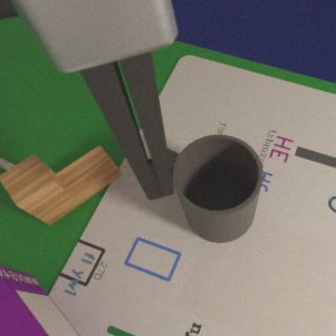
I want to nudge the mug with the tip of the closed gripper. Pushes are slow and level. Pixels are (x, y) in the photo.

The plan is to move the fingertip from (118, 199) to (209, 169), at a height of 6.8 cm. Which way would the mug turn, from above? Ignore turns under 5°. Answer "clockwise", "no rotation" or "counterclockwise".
clockwise
